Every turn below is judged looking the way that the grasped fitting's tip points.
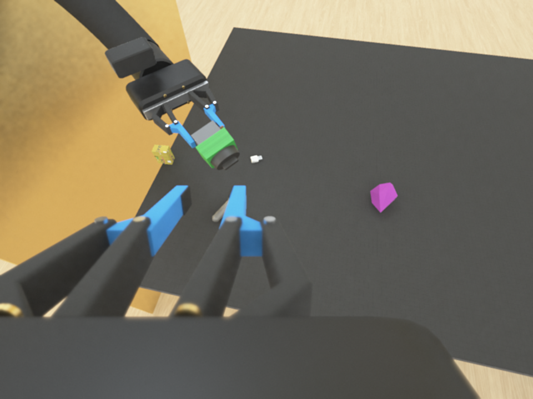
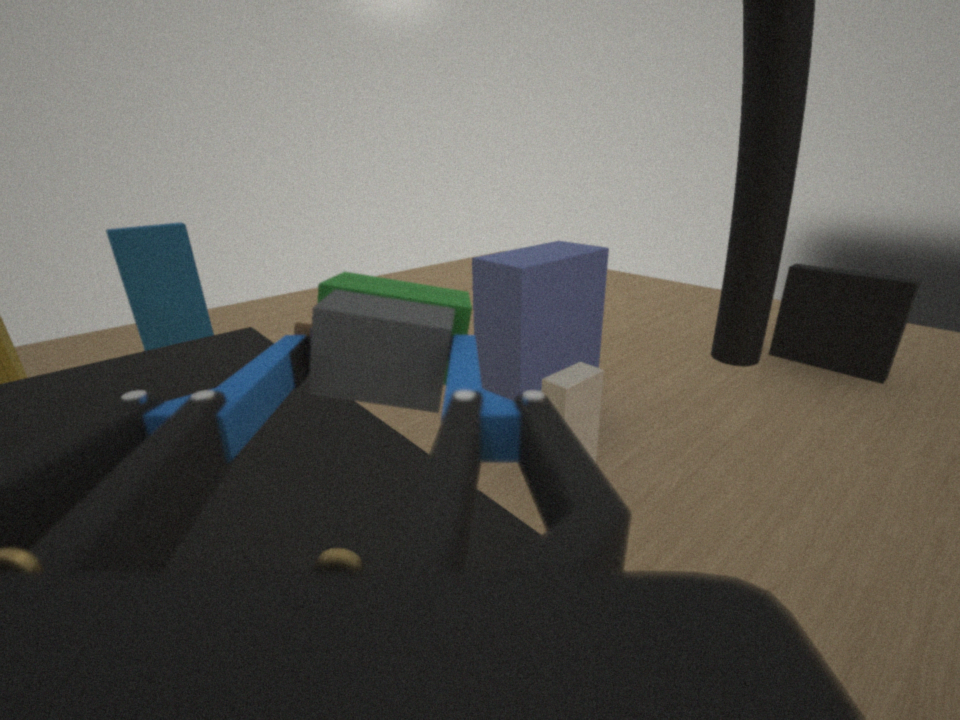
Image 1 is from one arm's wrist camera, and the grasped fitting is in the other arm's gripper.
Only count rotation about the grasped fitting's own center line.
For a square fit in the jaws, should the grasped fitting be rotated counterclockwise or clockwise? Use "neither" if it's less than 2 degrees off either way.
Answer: counterclockwise

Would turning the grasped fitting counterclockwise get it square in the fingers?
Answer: yes
